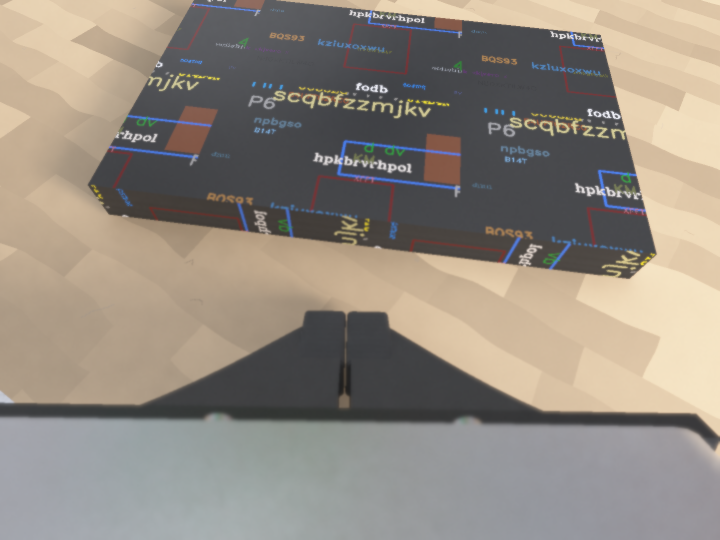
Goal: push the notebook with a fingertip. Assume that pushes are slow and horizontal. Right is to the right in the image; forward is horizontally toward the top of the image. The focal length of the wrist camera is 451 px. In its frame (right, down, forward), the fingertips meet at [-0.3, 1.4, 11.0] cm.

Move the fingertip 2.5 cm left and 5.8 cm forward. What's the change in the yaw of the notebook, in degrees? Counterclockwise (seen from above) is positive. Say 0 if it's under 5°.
-18

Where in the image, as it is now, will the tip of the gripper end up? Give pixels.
[268, 152]

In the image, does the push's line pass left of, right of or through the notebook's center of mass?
Left of it

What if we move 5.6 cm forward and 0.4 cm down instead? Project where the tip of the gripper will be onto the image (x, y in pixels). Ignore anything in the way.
[348, 167]

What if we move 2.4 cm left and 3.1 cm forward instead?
[262, 222]
